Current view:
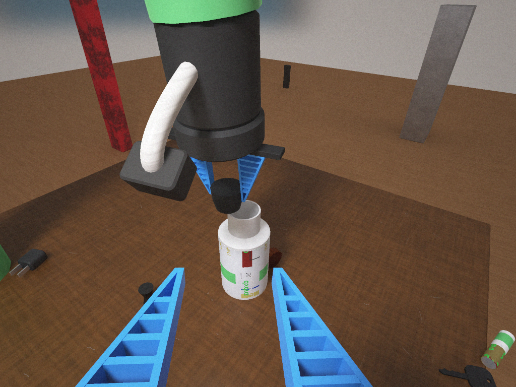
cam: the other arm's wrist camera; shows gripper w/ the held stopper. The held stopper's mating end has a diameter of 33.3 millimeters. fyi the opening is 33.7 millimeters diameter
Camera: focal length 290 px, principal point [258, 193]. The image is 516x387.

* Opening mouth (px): [244, 209]
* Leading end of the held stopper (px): [228, 206]
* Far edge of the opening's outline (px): [243, 200]
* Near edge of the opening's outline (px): [244, 219]
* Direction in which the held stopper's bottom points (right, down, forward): [-0.01, 0.82, 0.58]
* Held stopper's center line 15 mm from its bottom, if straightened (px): [227, 194]
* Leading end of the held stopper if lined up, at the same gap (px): [243, 205]
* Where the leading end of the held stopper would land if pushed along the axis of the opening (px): [228, 210]
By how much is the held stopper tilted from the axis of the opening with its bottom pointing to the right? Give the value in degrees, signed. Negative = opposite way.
0.2
